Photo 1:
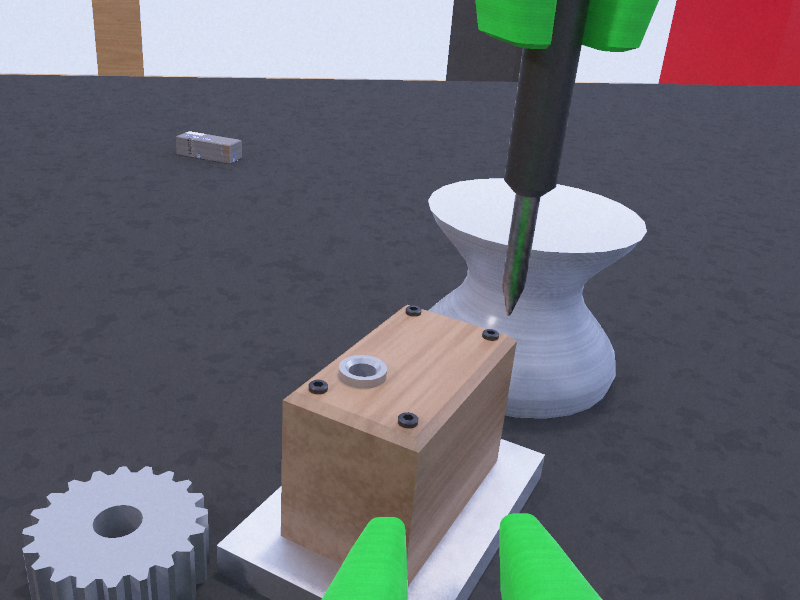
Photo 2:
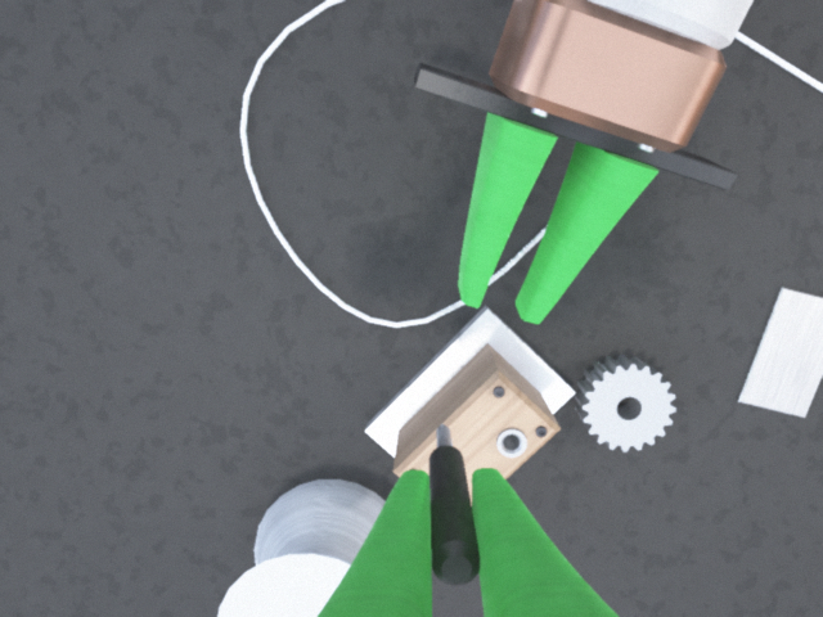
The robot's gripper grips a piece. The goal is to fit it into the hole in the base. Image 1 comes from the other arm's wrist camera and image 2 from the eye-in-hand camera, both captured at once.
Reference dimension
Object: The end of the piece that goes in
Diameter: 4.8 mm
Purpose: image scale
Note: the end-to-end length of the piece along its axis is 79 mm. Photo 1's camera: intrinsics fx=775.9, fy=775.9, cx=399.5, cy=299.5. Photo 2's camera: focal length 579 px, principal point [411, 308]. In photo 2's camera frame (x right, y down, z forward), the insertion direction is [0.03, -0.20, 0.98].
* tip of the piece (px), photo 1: [508, 315]
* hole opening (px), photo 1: [363, 367]
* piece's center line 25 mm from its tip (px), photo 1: [526, 202]
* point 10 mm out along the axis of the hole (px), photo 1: [365, 328]
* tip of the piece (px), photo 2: [442, 424]
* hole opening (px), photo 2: [511, 443]
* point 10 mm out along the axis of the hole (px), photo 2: [515, 455]
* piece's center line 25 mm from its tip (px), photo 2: [445, 455]
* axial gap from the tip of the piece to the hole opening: 19.6 mm
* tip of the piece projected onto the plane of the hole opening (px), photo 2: [441, 403]
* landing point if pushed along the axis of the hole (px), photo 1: [496, 394]
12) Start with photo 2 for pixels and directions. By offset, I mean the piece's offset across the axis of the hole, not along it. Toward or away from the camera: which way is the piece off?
Toward the camera
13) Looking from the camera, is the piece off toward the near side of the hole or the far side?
Near side
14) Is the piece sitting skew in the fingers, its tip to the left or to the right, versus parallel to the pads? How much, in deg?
left, 1°
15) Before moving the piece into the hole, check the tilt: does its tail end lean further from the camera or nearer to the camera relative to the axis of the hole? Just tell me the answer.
nearer
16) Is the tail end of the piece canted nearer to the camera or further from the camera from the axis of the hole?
nearer
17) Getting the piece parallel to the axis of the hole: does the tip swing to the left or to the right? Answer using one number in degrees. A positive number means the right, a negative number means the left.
1
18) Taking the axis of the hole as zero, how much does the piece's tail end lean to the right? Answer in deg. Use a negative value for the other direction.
1
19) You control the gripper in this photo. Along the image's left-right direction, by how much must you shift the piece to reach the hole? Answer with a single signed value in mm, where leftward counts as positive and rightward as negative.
-22.4 mm
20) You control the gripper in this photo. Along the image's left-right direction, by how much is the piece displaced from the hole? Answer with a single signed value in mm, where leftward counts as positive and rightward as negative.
+22.4 mm
